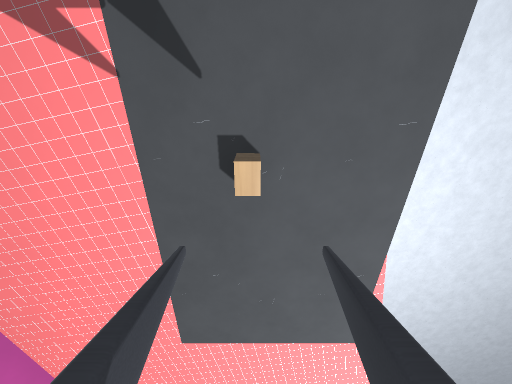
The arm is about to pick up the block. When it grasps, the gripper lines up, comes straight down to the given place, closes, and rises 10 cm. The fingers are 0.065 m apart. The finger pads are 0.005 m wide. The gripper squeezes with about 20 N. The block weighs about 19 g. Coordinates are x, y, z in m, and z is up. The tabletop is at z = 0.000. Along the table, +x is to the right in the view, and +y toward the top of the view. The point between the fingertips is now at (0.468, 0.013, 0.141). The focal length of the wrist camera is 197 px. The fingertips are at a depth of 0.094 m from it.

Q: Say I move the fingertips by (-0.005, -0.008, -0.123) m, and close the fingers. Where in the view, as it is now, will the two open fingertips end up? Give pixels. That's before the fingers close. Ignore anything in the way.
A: (219, 176) and (280, 176)

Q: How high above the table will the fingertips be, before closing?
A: 0.018 m

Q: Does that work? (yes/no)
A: yes
